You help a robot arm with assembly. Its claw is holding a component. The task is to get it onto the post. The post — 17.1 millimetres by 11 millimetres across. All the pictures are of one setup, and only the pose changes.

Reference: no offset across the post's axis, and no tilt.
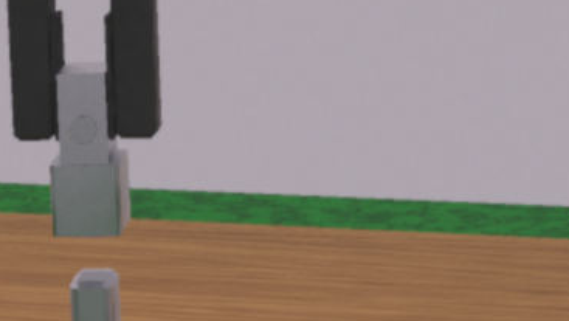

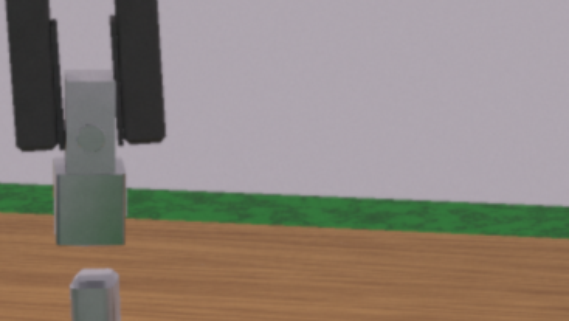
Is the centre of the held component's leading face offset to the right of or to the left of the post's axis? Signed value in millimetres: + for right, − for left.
-1

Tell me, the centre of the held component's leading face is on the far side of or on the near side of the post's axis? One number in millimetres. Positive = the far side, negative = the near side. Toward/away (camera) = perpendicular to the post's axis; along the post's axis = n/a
-4

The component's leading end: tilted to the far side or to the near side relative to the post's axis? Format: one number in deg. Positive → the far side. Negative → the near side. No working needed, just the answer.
0

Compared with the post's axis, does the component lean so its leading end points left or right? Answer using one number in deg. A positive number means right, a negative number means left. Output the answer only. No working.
-2

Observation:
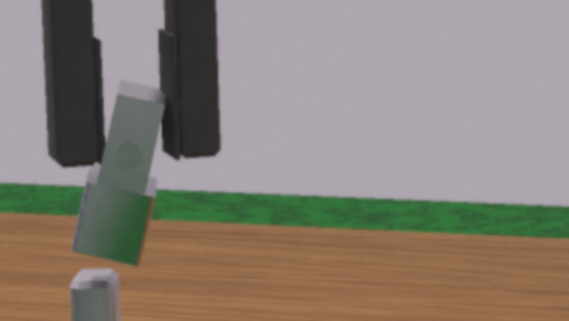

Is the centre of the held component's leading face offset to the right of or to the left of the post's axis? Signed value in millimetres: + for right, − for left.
3

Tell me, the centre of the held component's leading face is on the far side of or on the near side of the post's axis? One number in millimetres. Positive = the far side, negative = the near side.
-7

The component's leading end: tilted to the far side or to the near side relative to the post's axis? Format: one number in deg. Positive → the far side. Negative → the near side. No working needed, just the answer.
2

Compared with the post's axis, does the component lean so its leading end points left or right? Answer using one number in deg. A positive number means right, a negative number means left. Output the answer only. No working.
-15

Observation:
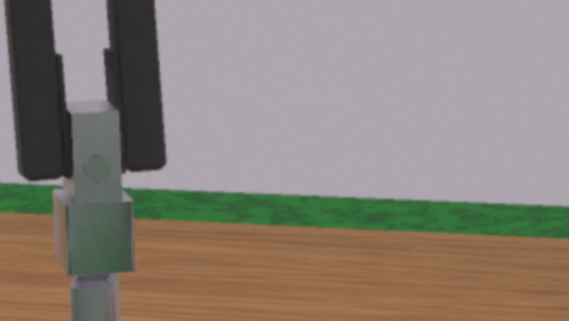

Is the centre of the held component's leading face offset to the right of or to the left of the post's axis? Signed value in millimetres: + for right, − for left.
0

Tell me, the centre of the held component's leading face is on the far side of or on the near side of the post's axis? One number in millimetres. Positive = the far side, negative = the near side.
2

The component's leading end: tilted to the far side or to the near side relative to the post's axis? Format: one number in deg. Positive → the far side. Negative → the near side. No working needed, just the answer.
0

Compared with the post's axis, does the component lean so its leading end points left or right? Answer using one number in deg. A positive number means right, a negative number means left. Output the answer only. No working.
0
